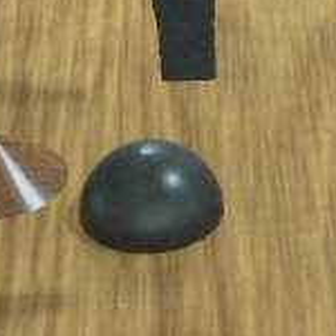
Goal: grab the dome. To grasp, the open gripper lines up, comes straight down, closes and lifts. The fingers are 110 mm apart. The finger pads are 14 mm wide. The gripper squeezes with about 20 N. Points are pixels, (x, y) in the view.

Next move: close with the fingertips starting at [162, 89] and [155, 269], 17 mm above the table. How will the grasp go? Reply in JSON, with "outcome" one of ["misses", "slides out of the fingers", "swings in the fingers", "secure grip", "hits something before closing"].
{"outcome": "slides out of the fingers"}
